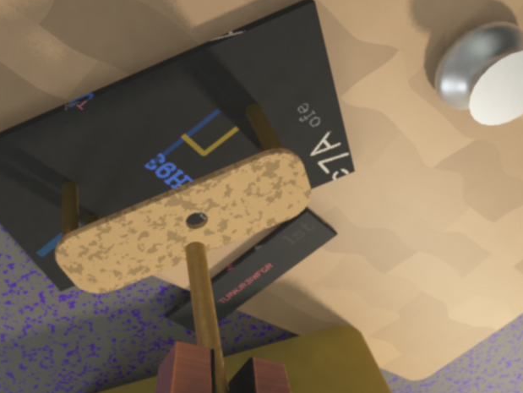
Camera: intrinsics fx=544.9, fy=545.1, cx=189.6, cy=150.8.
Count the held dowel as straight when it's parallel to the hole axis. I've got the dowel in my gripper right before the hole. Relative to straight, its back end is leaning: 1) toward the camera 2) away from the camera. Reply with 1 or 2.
2

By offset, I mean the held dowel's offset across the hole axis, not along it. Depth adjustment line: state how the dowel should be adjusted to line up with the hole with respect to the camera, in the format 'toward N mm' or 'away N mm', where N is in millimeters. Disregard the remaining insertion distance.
away 2.5 mm

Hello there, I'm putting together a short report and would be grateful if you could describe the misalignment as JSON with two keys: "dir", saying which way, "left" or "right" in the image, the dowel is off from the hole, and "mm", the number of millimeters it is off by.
{"dir": "left", "mm": 2.4}

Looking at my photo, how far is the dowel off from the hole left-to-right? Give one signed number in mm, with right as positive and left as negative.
-2.4 mm

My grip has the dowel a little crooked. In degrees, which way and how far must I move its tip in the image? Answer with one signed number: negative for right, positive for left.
5.6°

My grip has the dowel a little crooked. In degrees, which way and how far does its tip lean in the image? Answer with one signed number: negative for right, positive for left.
-5.6°
